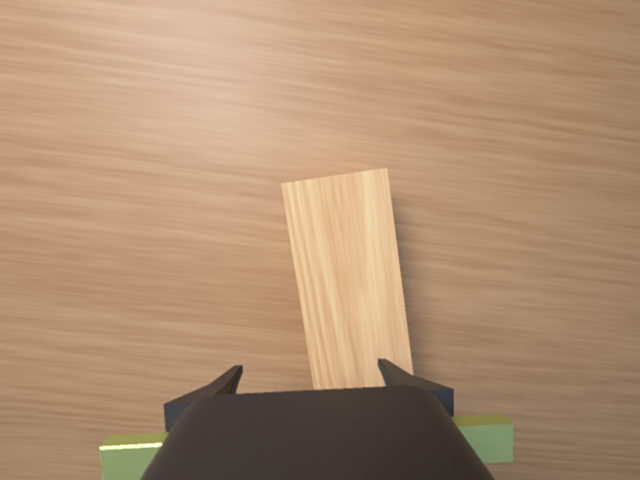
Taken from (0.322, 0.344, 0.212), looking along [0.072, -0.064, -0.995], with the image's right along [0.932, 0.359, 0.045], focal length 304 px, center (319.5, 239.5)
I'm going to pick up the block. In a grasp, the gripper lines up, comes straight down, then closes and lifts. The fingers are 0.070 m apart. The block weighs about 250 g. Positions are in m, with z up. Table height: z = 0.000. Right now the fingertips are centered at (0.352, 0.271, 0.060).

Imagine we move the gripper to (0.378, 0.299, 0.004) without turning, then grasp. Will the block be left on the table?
Yes.
